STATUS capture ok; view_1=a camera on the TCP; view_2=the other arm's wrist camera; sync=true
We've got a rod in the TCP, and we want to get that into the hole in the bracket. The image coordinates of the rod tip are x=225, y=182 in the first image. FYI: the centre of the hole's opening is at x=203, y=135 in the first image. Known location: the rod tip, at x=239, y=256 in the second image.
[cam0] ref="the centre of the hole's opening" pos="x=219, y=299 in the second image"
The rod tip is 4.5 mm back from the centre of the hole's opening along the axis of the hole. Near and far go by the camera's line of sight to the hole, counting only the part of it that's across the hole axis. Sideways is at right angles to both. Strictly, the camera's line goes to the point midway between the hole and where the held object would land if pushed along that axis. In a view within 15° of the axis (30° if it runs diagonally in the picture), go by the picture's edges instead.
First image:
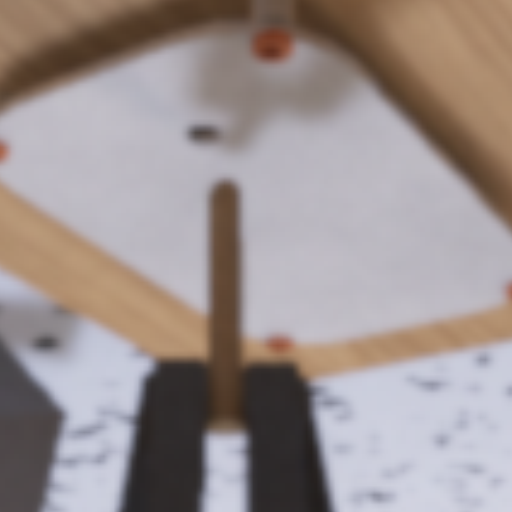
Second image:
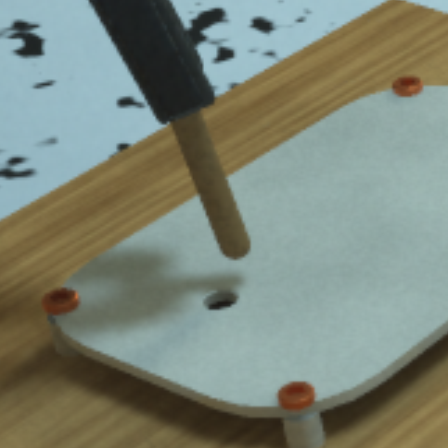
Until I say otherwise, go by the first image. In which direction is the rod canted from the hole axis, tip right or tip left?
left

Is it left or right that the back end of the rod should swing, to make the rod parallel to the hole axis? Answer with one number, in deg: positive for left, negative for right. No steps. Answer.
2

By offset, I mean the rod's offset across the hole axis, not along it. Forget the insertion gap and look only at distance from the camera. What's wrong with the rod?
Too far from the camera.

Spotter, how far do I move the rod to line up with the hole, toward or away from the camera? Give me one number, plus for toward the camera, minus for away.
+4.2 mm

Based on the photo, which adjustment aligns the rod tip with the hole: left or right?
left

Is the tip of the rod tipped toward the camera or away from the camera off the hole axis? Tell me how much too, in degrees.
7° away
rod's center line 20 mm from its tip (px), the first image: x=225, y=312
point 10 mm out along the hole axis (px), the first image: x=200, y=201
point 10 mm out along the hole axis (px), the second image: x=206, y=242
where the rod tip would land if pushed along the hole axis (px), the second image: x=245, y=281
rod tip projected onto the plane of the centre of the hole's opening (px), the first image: x=226, y=153

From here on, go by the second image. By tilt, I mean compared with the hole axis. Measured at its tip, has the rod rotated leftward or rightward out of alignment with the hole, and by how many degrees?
Rightward, 7°
